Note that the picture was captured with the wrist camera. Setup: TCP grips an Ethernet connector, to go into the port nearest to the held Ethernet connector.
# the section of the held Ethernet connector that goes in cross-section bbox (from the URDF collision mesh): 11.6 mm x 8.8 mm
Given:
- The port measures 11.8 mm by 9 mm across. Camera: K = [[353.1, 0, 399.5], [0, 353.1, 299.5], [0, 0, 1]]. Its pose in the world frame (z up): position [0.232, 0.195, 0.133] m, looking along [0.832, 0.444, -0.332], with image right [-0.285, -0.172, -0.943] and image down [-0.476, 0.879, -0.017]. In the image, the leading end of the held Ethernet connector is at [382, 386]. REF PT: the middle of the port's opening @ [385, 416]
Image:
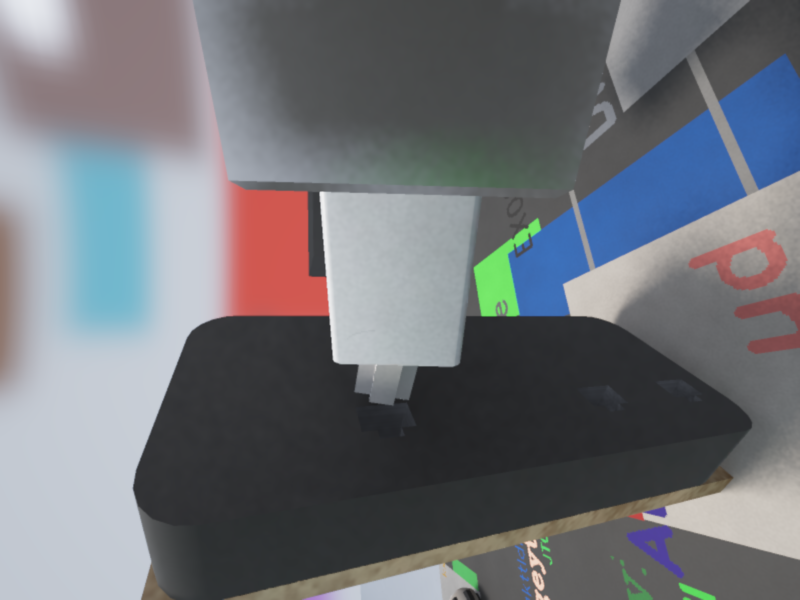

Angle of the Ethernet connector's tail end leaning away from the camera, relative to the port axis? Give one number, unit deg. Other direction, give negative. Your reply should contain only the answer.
-1.7

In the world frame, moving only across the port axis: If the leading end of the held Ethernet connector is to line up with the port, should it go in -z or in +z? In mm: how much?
0.2 mm -z

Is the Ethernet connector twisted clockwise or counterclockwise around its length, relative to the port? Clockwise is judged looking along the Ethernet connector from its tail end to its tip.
Clockwise

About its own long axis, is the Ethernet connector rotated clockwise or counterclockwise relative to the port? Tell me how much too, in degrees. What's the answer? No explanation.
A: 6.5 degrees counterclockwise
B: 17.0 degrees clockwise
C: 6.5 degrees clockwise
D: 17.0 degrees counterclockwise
B

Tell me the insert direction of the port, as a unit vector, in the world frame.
[0.00, 1.00, 0.00]

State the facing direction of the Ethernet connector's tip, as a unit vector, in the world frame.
[0.03, 1.00, 0.00]

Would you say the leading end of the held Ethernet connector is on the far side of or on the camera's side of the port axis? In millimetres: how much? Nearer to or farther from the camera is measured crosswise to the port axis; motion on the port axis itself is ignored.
4.3 mm to the far side

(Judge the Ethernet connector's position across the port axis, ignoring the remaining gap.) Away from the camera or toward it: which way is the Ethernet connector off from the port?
away

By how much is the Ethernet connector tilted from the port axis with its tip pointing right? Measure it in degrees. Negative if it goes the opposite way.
-0.8
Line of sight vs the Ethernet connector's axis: 47.9 degrees
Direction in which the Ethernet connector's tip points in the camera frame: [-0.18, 0.86, 0.47]

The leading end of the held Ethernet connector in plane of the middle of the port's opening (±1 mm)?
No
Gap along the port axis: 4.2 mm
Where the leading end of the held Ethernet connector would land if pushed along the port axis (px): [379, 400]
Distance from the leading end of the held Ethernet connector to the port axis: 4.7 mm
